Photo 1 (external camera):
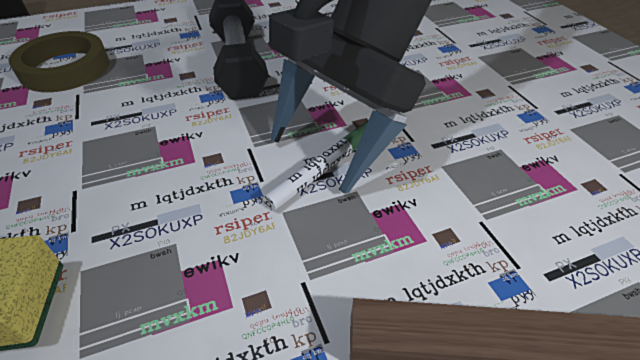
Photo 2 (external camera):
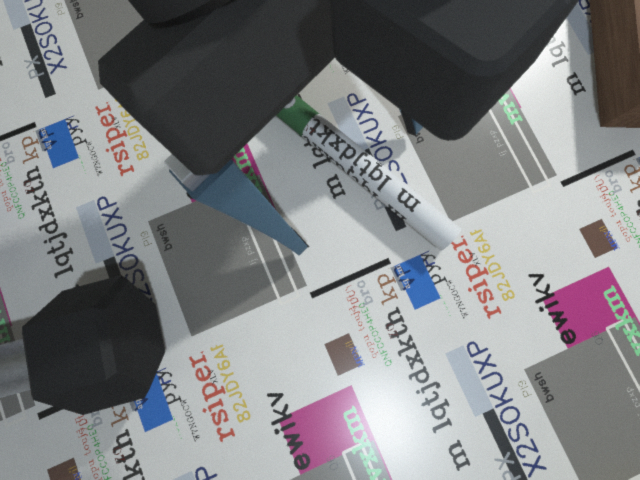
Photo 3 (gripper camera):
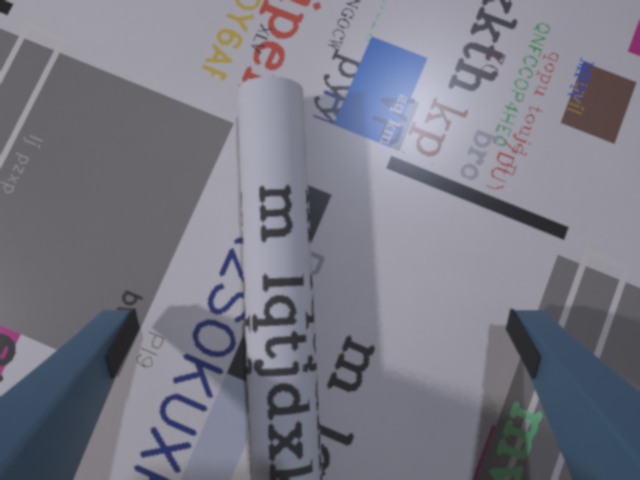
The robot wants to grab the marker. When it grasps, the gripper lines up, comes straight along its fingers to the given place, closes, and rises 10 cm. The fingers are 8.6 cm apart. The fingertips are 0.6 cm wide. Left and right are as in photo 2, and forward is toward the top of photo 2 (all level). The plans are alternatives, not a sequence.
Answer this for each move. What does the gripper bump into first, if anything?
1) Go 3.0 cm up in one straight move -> Nothing
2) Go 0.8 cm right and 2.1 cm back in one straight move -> Nothing
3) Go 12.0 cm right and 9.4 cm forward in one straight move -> The marker
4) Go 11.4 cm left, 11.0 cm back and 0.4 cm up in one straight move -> The marker
